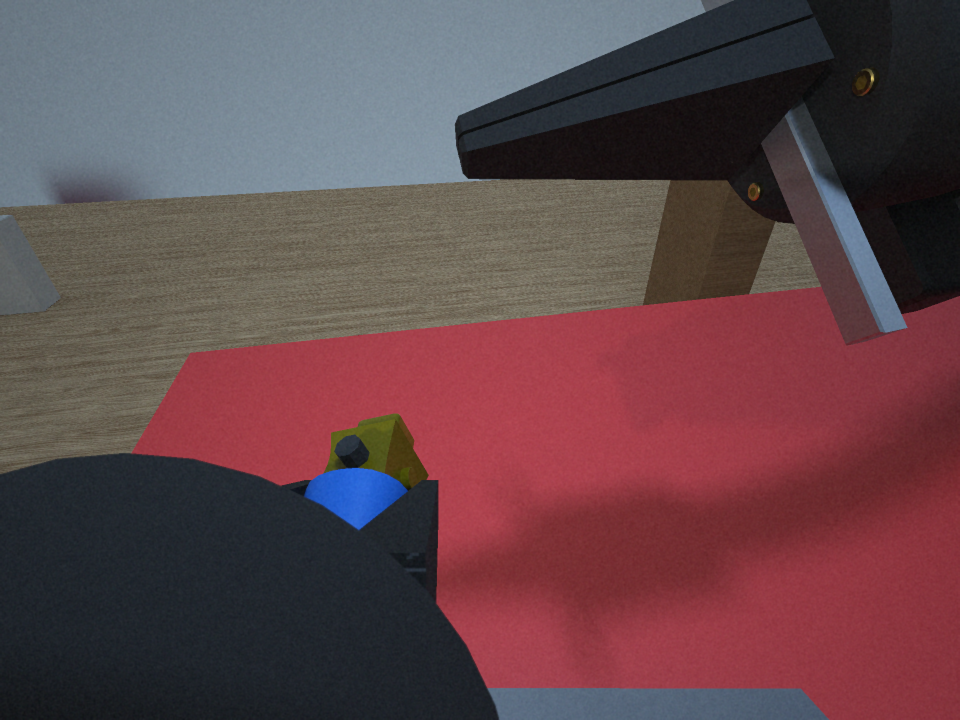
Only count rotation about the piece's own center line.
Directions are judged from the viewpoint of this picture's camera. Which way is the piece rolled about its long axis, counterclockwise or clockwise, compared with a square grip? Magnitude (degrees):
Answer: 16° counterclockwise
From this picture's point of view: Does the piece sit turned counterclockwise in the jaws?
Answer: yes
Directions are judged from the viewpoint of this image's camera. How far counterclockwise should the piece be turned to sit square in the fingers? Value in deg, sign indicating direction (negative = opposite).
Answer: -16
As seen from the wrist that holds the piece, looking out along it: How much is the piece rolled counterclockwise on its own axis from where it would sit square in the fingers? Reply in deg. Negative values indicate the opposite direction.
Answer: 16
